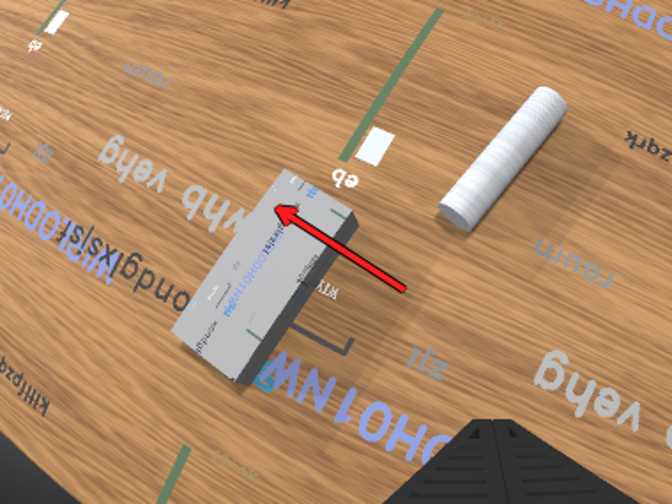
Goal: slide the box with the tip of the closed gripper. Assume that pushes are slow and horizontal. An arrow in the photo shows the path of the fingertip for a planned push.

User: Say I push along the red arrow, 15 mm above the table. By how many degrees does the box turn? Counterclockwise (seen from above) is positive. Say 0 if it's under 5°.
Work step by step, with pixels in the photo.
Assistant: The push goes from (402, 288) to (278, 209).
In the photo, it goes mostly left.
The center of mass is at (265, 276).
The push's line passes above the center of mass.
Pushing left, above the center of mass, turns it counterclockwise.
Answer: 40
